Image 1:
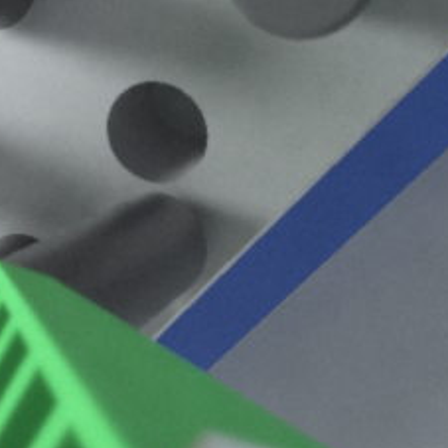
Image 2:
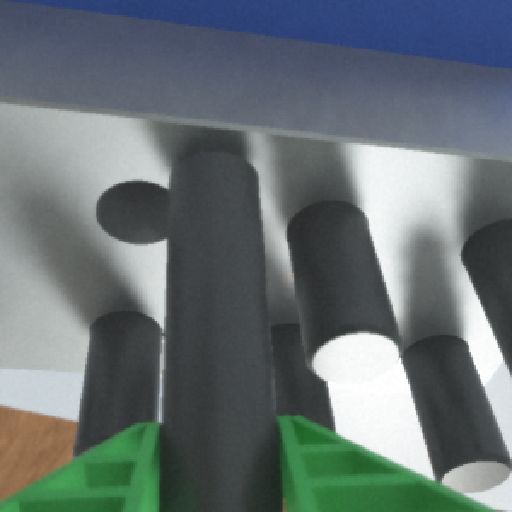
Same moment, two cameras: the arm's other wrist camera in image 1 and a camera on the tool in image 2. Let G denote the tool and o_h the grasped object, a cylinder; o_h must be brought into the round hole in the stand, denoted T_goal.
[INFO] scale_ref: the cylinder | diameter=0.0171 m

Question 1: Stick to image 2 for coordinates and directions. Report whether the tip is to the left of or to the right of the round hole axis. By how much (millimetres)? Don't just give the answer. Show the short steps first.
Tip at (213, 177), round hole at (139, 213)
Gap along the axis ≈ 1.6 mm
Pushed straight in, it lands at (213, 171)
Its miss has a component of 72.8 px to the right
Scale that way ≈ 5.11 px/mm
Offset = 72.8 / 5.11 = 14.2 mm
Answer: 14.2 mm right
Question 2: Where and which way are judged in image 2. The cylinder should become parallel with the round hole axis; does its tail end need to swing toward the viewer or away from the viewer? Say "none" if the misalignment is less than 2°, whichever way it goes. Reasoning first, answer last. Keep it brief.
If it were straight, the cylinder would be seen about 39° from end-on
It's seen about 51° from end-on
Its tail end leans 51 - 39 = 12° away from the viewer, so its tip points toward the viewer
Answer: toward
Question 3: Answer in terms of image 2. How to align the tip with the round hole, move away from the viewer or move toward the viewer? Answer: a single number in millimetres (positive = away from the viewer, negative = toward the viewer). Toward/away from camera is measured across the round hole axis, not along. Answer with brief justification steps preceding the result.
Image 2: tip at (213, 177), round hole at (139, 213)
Image 1: tip at (161, 241), round hole at (155, 132)
Let g be the gap along the axis, d the offset away from image 2's camera, and s the offset to the right in image 2
s ≈ 14.3 mm
In image 2 it looks -8.2 mm out along the axis: 0.67 g + 0.74 d - 0.06 s = -8.2
In image 1 it looks 13.1 mm across the axis (right is positive): -0.99 d + 0.12 s = 13.1
Solving: g = 1.7 mm, d = -11.5 mm
Answer: 11.5
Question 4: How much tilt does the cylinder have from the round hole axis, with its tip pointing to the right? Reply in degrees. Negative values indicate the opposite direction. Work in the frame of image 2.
0
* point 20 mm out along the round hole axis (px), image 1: (120, 169)
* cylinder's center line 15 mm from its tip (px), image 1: (120, 266)
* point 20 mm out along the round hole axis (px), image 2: (132, 289)
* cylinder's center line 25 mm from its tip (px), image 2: (216, 293)
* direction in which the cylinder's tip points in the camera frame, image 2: [-0.03, -0.79, 0.61]
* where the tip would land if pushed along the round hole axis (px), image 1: (163, 237)
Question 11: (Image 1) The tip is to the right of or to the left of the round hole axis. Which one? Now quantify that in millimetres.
1.7 mm right
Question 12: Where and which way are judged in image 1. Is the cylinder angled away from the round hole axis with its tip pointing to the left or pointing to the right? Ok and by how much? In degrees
10° right
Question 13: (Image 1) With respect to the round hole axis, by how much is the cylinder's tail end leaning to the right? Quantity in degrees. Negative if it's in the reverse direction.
-10
